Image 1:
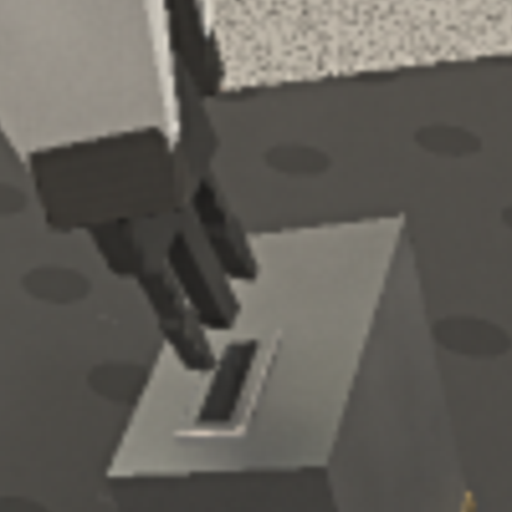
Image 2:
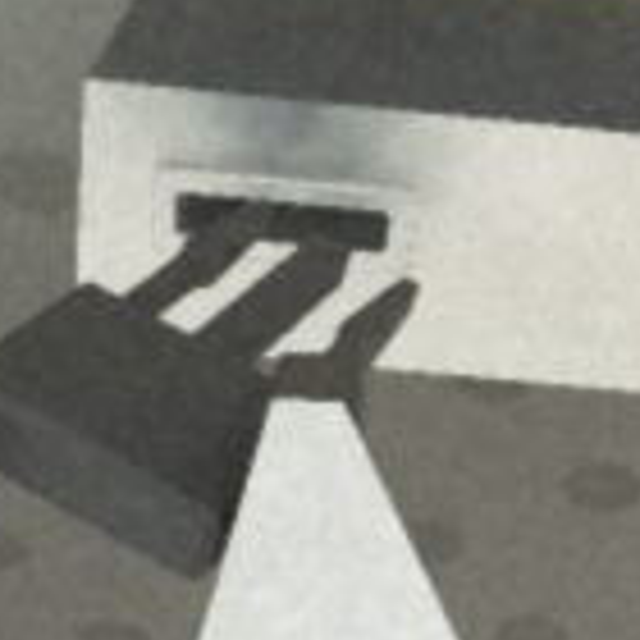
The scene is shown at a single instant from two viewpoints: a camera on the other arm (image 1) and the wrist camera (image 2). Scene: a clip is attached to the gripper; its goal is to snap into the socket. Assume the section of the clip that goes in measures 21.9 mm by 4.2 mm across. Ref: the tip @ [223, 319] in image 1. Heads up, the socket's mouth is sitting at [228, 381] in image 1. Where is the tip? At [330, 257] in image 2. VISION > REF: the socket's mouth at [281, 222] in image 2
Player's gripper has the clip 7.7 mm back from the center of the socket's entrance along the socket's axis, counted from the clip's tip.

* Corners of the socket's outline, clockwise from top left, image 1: [227, 342], [261, 339], [229, 422], [194, 424]
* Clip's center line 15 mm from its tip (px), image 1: [192, 259]
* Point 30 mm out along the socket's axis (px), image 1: [180, 213]
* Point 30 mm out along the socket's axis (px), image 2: [244, 361]
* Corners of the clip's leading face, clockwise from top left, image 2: [253, 197], [421, 283], [408, 318], [242, 231]
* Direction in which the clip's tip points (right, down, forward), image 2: [0.33, -0.26, 0.91]
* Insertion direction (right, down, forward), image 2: [-0.02, -0.32, 0.95]
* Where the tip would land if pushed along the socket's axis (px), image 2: [337, 225]
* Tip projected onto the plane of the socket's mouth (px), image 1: [234, 360]
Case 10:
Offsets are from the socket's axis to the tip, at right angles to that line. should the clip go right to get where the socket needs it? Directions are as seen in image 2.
no
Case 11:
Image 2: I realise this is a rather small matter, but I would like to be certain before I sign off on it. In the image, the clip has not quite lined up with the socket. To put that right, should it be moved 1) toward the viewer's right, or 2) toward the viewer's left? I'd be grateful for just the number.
2
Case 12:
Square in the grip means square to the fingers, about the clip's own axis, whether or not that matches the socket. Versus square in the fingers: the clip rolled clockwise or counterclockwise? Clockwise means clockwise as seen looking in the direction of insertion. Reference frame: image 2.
Clockwise
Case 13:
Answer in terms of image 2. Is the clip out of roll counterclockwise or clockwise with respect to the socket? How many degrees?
Clockwise, 14°
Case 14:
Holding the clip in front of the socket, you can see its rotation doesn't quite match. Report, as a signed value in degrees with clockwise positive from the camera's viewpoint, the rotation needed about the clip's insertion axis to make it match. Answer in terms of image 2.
-14 degrees
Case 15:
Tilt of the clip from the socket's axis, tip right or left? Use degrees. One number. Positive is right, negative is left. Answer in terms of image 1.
7
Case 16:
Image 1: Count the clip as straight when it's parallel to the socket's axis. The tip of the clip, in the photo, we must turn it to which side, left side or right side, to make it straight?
left
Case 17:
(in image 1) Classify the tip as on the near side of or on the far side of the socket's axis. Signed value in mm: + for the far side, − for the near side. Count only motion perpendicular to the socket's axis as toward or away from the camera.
6
